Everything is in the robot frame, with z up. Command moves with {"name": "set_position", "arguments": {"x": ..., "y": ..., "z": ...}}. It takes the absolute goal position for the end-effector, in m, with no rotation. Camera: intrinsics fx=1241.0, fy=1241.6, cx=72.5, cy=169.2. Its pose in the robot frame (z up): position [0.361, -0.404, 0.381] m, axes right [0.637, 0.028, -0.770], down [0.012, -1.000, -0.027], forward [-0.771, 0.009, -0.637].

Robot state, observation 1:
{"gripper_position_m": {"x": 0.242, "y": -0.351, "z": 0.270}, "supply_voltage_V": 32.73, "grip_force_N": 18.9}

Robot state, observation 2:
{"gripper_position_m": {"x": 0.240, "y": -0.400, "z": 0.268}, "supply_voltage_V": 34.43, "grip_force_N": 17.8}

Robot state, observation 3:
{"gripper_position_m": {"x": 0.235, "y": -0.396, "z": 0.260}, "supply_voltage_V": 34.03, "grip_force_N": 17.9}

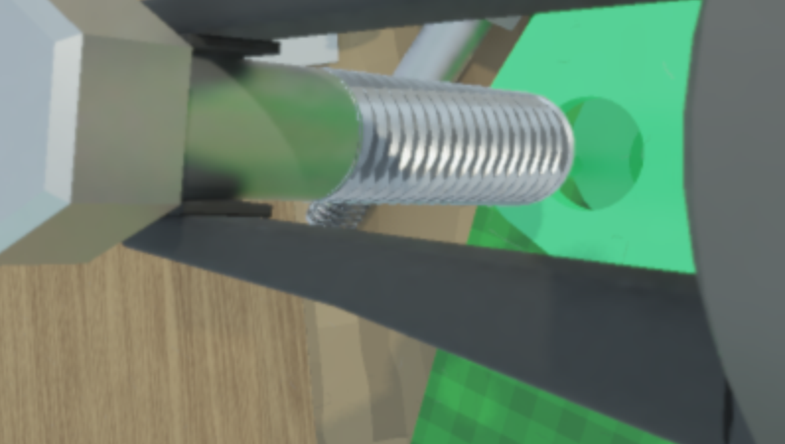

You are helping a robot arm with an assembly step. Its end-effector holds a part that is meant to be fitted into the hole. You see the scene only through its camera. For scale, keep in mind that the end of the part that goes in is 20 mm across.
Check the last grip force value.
17.9 N
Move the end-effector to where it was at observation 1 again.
{"name": "set_position", "arguments": {"x": 0.242, "y": -0.351, "z": 0.270}}
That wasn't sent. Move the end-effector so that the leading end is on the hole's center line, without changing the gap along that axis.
{"name": "set_position", "arguments": {"x": 0.235, "y": -0.396, "z": 0.260}}
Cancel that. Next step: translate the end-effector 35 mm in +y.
{"name": "set_position", "arguments": {"x": 0.235, "y": -0.361, "z": 0.260}}
